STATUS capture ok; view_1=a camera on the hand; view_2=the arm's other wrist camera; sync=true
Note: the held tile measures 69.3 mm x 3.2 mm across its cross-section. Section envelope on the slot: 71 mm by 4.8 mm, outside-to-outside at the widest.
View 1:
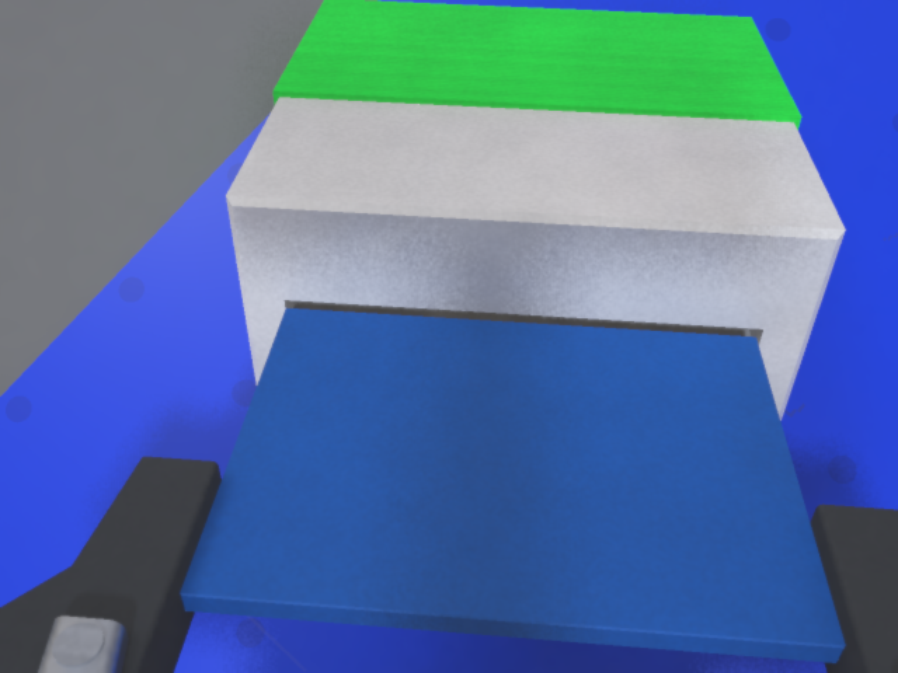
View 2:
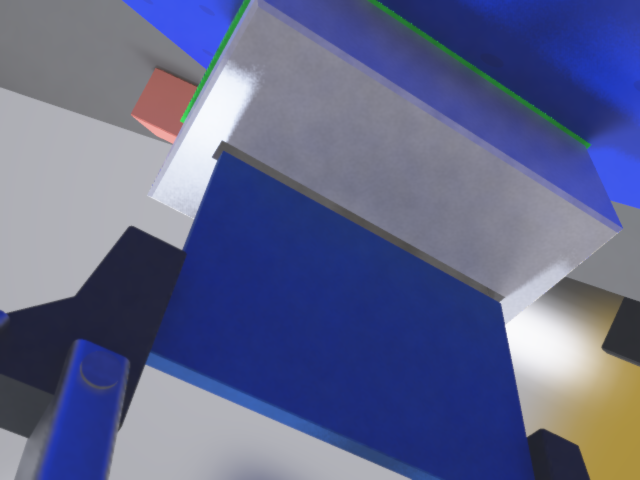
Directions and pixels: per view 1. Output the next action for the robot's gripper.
It's lined up and straight, so slide it straight in.
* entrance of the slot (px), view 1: [519, 327]
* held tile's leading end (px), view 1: [517, 329]
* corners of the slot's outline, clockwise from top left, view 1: [284, 300], [763, 329], [756, 354], [287, 325]
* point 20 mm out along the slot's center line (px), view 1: [516, 420]
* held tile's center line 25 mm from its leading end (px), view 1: [512, 451]
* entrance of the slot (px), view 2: [367, 231]
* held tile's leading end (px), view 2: [367, 236]
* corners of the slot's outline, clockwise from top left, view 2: [221, 139], [505, 297], [490, 309], [211, 157]
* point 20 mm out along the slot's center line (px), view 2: [364, 298]
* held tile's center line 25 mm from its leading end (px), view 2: [364, 323]
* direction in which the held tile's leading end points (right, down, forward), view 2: [0.08, -0.62, 0.78]
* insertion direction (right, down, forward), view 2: [0.08, -0.62, 0.78]
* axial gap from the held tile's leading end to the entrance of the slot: 1.1 mm
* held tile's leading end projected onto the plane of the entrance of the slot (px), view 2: [368, 233]
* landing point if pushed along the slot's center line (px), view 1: [517, 325]
